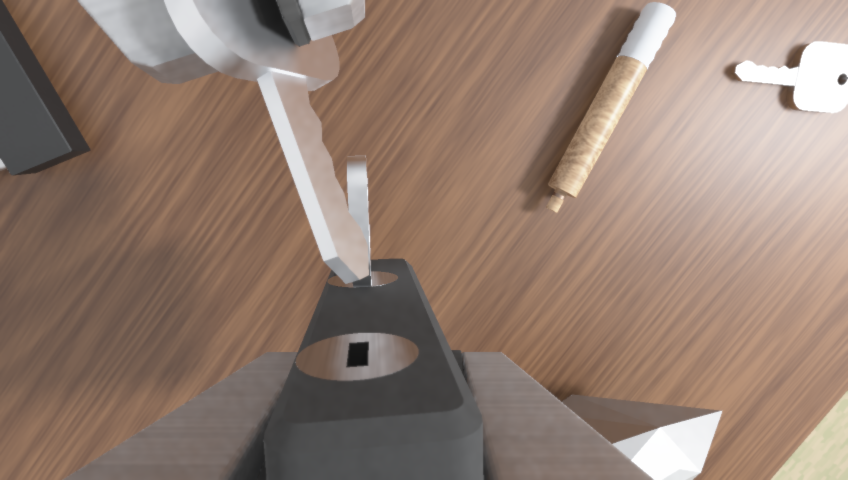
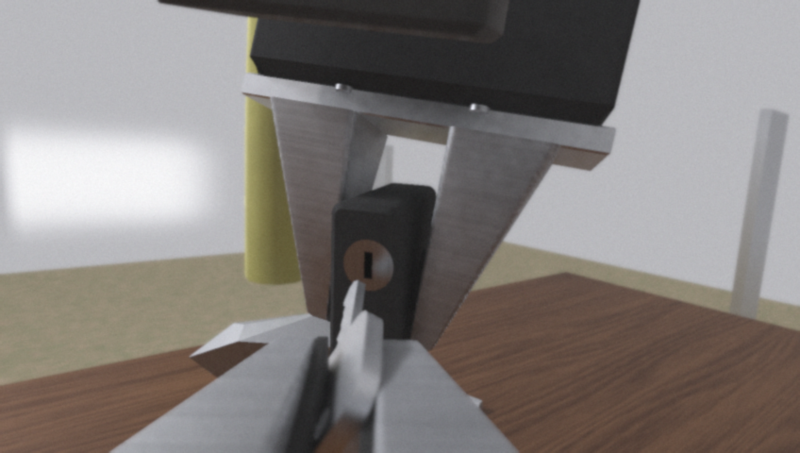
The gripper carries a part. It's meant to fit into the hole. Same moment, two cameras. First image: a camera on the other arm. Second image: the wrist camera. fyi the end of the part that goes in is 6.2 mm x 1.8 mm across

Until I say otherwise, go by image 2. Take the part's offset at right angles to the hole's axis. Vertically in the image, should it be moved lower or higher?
Higher

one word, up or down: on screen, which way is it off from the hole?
down

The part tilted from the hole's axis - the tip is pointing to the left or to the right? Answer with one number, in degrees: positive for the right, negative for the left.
-17

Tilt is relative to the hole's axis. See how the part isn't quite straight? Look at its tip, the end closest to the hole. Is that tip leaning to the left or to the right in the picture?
Left

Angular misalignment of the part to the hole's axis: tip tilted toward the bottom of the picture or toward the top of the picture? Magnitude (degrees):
8° up

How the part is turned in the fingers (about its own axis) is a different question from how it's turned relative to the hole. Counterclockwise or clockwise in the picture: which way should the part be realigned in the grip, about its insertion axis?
counterclockwise

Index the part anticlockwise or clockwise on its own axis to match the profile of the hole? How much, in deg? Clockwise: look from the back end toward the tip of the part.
30° anticlockwise
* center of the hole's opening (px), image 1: (358, 354)
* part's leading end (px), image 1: (357, 279)
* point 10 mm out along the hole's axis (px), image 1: (353, 255)
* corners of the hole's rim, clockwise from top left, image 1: (349, 343), (368, 341), (368, 366), (346, 368)
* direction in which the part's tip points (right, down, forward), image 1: [0.34, 0.94, 0.03]
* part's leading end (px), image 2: (355, 286)
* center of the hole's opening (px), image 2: (368, 265)
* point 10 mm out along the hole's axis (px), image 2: (351, 279)
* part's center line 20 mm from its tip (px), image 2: (345, 342)
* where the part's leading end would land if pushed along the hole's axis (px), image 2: (367, 276)
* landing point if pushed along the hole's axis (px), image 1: (360, 344)
